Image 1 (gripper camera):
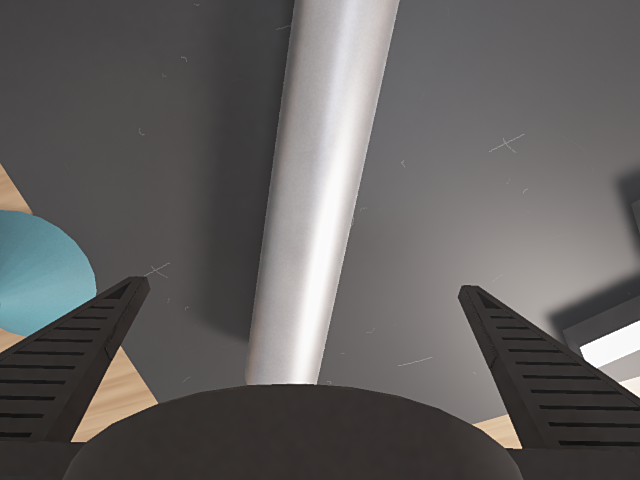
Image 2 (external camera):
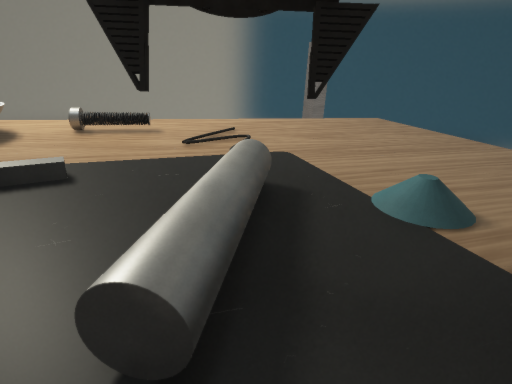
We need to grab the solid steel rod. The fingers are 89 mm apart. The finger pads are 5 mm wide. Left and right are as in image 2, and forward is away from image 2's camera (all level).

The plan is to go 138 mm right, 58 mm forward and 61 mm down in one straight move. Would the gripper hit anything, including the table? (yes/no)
no
